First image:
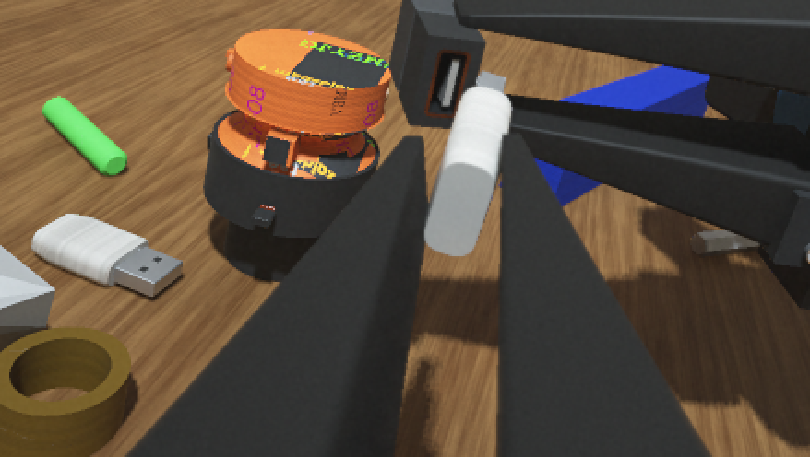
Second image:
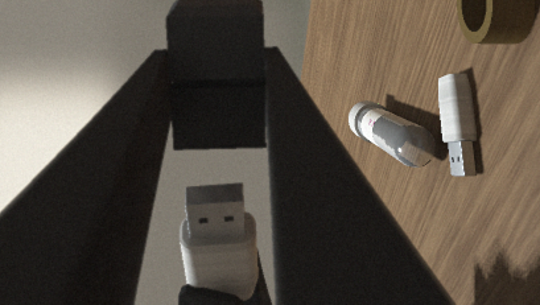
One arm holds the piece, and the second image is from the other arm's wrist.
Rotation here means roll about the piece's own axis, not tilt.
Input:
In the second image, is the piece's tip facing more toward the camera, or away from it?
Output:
Toward
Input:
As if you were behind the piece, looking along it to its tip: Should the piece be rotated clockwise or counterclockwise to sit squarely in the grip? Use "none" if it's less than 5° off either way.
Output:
Counterclockwise
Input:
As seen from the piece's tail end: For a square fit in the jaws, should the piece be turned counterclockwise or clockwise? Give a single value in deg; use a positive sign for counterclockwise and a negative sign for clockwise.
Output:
18.1
